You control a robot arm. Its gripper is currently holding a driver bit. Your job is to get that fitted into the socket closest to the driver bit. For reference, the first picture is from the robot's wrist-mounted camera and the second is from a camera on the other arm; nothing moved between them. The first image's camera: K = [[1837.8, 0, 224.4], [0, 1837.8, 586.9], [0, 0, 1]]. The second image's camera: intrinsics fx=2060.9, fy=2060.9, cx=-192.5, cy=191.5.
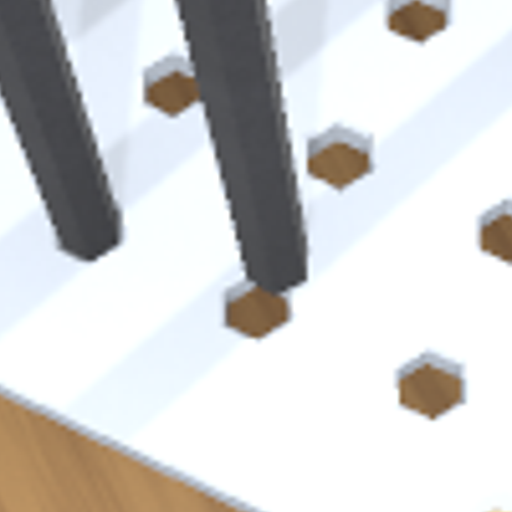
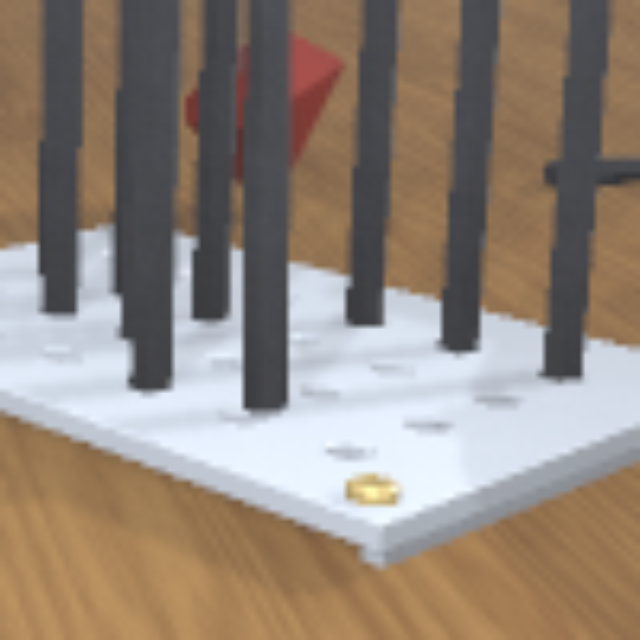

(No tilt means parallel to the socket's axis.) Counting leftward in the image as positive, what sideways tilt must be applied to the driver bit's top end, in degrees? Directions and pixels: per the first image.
-1.9°
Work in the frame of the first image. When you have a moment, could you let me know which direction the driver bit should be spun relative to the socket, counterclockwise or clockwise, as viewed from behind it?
Counterclockwise
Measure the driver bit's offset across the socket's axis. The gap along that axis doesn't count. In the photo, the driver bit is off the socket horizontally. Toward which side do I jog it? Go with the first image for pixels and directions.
The left side
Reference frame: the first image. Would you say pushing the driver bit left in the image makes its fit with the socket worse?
No
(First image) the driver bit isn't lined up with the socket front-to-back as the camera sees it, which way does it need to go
forward, toward the camera
